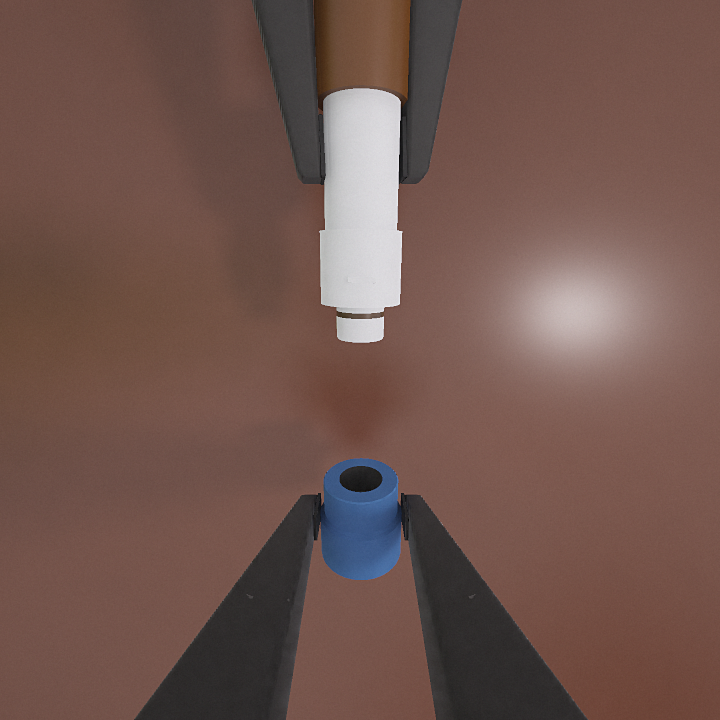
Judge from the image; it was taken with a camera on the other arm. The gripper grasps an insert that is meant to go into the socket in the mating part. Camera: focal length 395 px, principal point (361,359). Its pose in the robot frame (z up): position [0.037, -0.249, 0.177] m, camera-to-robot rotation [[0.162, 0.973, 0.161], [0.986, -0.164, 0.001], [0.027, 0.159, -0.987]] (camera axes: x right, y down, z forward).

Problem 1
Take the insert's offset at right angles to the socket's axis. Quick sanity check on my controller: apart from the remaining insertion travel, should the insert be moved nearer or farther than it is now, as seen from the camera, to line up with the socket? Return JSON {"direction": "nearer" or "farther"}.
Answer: {"direction": "nearer"}
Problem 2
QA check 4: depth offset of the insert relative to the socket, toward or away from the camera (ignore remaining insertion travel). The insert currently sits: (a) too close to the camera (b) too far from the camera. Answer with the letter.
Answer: b
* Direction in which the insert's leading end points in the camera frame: [-0.01, 0.97, 0.25]
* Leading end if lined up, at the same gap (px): (360,339)
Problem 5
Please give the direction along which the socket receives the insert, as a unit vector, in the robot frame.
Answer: [0.97, -0.15, -0.17]
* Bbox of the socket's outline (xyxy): [339, 466, 382, 492]
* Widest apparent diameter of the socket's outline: 43 px
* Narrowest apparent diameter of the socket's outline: 26 px
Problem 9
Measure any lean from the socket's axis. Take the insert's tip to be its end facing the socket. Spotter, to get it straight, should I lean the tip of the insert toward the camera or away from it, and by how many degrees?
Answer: Away from the camera, 4°
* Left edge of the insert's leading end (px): (338,337)
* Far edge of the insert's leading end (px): (360,333)
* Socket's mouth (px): (360,478)
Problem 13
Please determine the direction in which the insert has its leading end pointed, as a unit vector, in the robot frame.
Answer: [0.98, -0.17, -0.10]
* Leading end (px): (360,337)
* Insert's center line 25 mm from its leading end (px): (360,249)
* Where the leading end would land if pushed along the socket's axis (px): (360,474)
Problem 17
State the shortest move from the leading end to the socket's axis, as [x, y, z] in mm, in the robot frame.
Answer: [0.4, -0.1, 2.1]
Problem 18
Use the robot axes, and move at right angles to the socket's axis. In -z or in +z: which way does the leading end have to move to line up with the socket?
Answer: +z
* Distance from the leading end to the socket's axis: 2.1 mm
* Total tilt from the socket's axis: 4 degrees
